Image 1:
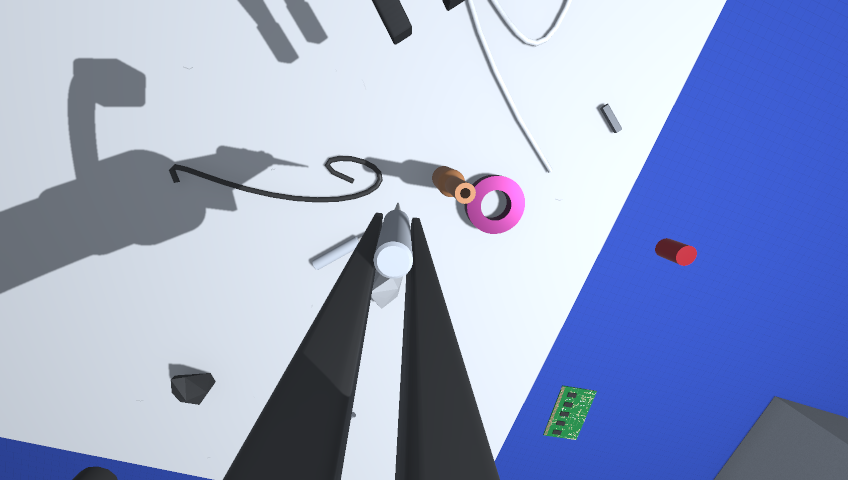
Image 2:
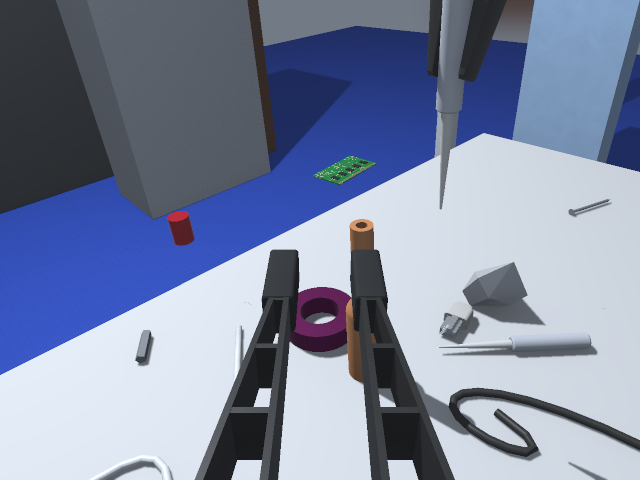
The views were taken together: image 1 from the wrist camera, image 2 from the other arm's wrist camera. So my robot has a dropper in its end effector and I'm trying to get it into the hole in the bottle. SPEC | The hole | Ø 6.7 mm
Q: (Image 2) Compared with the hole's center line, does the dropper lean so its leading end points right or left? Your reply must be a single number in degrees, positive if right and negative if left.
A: 0

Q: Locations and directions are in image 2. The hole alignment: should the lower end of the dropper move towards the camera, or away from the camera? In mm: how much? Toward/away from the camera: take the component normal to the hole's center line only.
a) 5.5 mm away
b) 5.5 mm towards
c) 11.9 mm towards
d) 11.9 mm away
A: d

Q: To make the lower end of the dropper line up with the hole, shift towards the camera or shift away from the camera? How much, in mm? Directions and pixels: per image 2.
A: 11.9 mm away
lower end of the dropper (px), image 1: [398, 203]
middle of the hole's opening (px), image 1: [465, 193]
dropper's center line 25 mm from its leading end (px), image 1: [397, 211]
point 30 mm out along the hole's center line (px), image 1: [475, 200]
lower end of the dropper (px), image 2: [440, 208]
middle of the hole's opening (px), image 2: [361, 225]
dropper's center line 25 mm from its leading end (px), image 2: [444, 162]
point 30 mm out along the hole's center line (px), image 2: [360, 175]
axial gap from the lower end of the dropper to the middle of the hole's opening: 17.8 mm
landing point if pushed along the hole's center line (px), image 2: [438, 238]
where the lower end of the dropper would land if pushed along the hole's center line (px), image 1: [398, 199]
